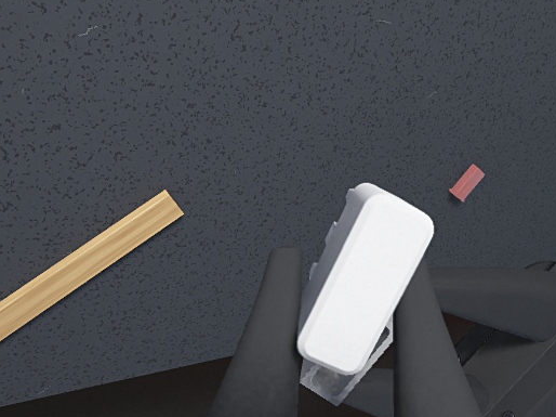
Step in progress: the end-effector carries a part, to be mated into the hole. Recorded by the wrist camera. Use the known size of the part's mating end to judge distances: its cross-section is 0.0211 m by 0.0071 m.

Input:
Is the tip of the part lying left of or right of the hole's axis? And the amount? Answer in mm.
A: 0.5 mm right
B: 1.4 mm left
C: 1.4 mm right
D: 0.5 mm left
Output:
B

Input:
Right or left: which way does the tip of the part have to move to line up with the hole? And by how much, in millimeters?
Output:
1.4 mm right

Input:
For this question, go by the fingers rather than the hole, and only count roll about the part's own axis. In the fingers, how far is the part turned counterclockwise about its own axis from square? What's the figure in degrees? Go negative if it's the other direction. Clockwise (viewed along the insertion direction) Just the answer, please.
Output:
-26

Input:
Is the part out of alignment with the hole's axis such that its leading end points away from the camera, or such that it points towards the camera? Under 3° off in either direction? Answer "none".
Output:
away

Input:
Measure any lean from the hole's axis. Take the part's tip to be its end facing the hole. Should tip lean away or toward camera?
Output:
toward

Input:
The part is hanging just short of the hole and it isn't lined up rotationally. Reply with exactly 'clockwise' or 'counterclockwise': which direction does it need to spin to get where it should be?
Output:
clockwise

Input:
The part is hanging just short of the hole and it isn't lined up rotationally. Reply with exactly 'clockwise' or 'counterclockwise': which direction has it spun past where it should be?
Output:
counterclockwise

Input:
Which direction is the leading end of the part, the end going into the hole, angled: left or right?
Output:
left

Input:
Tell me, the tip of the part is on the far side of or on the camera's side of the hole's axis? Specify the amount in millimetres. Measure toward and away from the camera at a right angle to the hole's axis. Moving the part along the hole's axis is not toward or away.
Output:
29.2 mm to the camera's side

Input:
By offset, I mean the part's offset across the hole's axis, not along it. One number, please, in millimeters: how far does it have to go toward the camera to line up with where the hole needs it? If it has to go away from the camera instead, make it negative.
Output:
-29.2 mm

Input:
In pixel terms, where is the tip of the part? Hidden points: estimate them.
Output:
(344, 237)

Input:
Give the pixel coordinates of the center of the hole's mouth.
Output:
(349, 356)

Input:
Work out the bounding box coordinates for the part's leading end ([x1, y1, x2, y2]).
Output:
[309, 188, 380, 284]

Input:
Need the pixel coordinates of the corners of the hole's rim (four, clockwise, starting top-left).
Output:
(364, 311), (392, 331), (335, 398), (308, 381)

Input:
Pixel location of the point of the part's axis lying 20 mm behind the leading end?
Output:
(351, 255)

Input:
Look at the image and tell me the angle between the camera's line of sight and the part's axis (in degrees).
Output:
10

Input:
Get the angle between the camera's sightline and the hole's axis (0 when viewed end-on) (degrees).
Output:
26

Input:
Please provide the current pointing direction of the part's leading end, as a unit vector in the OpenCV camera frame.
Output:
[-0.09, -0.28, 0.96]

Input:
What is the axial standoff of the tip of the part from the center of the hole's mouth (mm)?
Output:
3.5

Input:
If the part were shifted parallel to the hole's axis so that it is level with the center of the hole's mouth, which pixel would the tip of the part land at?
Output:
(344, 233)

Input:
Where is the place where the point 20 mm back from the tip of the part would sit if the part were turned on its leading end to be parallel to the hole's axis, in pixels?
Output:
(343, 265)
